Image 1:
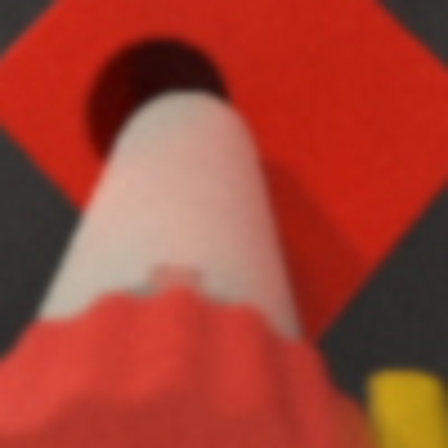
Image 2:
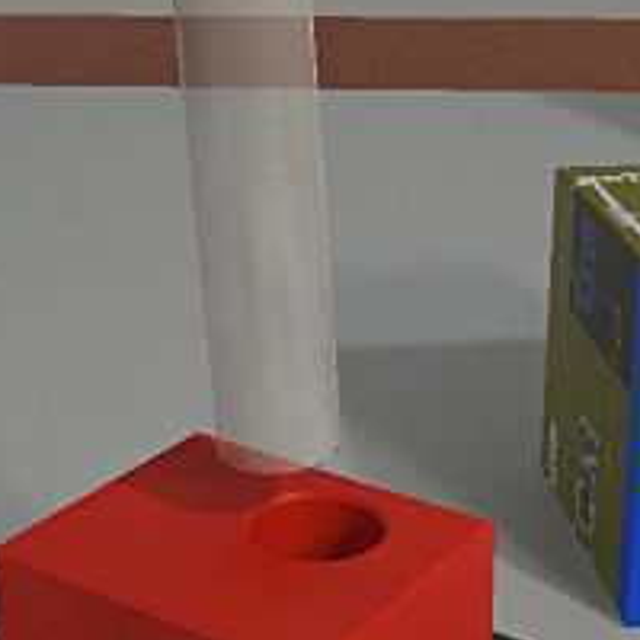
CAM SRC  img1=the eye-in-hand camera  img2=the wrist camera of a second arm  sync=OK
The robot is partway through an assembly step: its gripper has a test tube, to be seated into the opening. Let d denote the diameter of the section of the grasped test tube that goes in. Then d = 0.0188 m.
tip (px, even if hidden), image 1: (185, 167)
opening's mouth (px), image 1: (158, 115)
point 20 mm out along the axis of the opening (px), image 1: (141, 138)
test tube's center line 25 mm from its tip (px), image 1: (180, 212)
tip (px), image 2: (279, 450)
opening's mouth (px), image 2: (316, 524)
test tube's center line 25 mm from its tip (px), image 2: (267, 296)
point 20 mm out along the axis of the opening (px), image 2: (315, 403)
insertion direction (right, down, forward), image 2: [0.01, 0.94, 0.34]
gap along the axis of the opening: 10 mm
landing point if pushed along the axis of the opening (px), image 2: (280, 511)
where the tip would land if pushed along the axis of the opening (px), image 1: (191, 153)
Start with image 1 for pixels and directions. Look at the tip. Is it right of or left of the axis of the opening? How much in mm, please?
5 mm right
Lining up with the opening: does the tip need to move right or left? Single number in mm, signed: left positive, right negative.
5
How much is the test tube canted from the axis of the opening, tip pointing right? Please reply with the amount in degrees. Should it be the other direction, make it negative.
-4
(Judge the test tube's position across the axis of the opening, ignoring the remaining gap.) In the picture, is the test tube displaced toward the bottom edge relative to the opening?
Yes
